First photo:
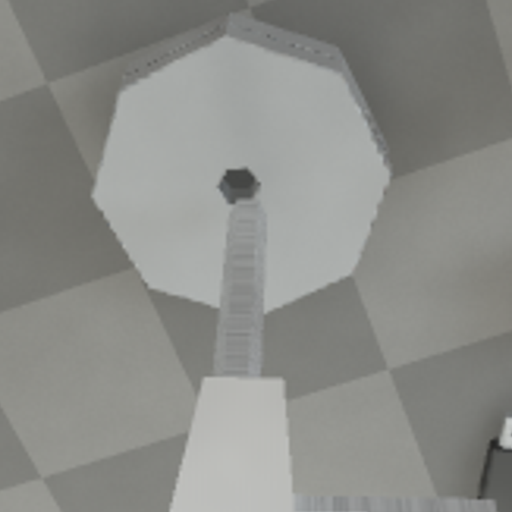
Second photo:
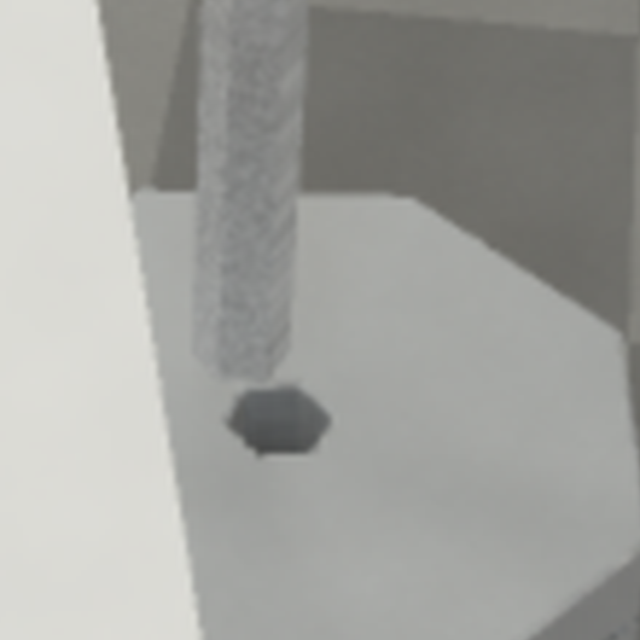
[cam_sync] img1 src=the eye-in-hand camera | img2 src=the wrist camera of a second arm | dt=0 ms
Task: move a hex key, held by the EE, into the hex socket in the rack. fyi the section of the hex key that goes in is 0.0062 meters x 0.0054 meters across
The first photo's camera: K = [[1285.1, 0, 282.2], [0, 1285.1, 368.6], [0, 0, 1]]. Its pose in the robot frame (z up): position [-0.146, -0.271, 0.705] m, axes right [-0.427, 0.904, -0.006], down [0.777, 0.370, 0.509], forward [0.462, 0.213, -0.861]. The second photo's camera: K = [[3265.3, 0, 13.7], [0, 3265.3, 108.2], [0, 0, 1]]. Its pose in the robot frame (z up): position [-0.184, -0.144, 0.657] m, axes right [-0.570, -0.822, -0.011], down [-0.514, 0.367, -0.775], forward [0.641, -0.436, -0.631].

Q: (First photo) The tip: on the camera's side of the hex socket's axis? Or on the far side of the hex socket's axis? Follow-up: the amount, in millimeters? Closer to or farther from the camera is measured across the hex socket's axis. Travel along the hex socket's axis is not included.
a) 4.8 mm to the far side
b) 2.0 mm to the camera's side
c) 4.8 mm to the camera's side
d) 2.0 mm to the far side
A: d
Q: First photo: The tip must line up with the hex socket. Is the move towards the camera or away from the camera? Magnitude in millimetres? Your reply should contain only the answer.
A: towards, 2.0 mm
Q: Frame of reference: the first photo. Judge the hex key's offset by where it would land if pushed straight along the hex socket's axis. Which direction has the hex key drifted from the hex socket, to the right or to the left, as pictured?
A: It has drifted to the right.
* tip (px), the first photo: (248, 213)
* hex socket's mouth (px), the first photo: (238, 186)
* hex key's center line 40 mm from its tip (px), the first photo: (239, 333)
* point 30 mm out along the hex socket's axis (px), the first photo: (231, 267)
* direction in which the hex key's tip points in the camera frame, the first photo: [0.01, -0.51, 0.86]
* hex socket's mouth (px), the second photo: (279, 417)
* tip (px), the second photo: (240, 356)
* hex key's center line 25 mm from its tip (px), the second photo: (253, 47)
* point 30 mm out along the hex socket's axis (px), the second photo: (299, 54)
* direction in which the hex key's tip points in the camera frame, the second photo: [0.01, 0.78, 0.63]
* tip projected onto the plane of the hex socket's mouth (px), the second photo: (237, 421)
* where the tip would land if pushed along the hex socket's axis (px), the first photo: (249, 199)
